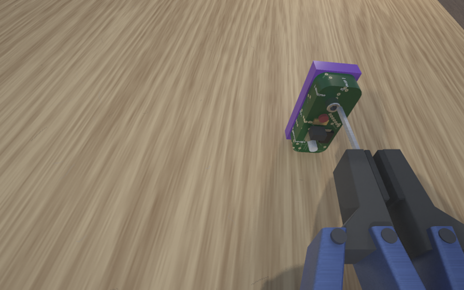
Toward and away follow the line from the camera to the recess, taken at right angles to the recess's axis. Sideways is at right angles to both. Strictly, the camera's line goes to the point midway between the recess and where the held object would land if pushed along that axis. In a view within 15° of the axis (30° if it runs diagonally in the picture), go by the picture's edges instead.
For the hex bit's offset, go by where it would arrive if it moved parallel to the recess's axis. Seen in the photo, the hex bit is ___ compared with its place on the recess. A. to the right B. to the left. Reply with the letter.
A

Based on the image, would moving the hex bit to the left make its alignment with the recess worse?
No
